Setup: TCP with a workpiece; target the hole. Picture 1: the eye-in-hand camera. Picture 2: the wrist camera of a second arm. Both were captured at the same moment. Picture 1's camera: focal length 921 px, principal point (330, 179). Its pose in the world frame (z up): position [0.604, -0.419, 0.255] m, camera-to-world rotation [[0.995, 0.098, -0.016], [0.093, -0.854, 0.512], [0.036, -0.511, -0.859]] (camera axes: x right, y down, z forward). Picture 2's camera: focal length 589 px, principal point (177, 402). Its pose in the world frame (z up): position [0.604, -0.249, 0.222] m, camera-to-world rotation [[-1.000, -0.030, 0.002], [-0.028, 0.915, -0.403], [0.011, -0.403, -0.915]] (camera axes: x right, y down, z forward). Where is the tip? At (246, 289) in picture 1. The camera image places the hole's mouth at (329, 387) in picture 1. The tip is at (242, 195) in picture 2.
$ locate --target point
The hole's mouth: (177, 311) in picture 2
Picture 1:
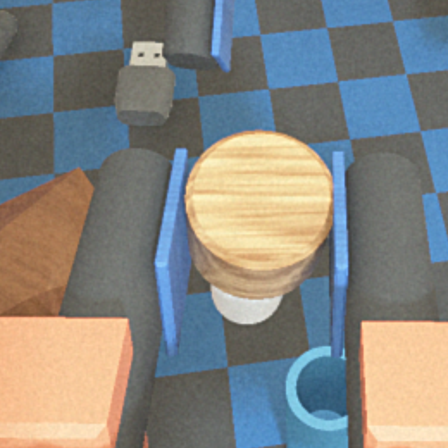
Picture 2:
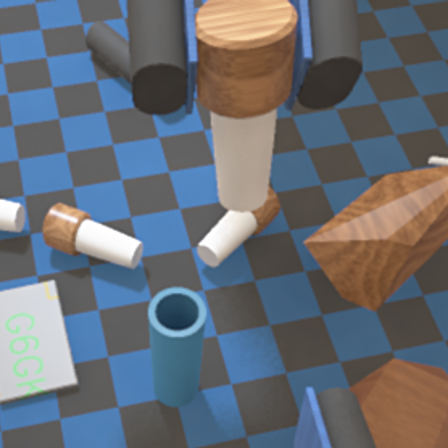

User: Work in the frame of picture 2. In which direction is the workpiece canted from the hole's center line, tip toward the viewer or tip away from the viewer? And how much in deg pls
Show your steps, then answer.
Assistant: If it were straight, the workpiece would be seen about 44° from end-on
It's seen about 49° from end-on
Its upper end leans 49 - 44 = 5° away from the viewer, so its tip points toward the viewer
=> 5° toward

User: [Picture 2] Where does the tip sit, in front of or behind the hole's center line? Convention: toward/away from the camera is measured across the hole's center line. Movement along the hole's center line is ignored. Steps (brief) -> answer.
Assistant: Picture 2: tip at (242, 195), hole at (177, 311)
Picture 1: tip at (246, 289), hole at (329, 387)
Let g be the gap along the axis, d the offset away from picture 2's camera, and s the offset to the right in picture 2
s ≈ 15.7 mm
In picture 2 it looks 28.9 mm out along the axis: 0.54 g + 0.84 d - 0.06 s = 28.9
In picture 1 it looks 14.6 mm out along the axis: 0.31 g - 0.95 d + 0.05 s = 14.6
Solving: g = 51.7 mm, d = 2.3 mm
=> behind

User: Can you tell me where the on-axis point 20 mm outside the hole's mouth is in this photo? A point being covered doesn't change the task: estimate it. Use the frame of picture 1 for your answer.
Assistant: (332, 355)

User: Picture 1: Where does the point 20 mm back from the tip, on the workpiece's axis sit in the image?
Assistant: (253, 251)

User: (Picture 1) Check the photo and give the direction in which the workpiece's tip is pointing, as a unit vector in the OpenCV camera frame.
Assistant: [-0.13, 0.40, 0.91]

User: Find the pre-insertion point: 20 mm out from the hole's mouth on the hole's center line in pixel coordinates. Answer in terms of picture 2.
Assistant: (177, 275)

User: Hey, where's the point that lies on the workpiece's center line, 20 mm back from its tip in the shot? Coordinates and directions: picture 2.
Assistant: (243, 122)

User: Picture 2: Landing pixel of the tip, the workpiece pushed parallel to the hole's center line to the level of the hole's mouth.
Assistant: (225, 309)

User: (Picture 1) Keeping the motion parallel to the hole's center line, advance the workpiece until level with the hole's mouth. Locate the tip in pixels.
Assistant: (256, 386)
